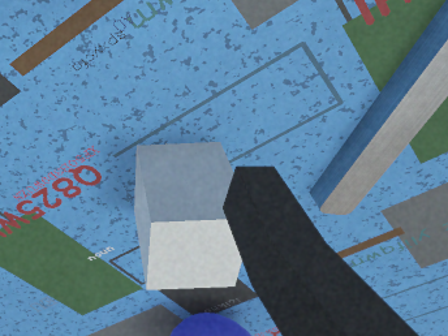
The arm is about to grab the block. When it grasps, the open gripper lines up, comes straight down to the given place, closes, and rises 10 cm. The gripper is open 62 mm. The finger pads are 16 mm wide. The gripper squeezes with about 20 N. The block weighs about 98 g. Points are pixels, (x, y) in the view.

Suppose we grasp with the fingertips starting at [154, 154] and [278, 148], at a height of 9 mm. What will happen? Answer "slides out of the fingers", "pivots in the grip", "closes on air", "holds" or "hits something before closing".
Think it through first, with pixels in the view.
Way in: a finger hits the block at [168, 229].
Answer: hits something before closing
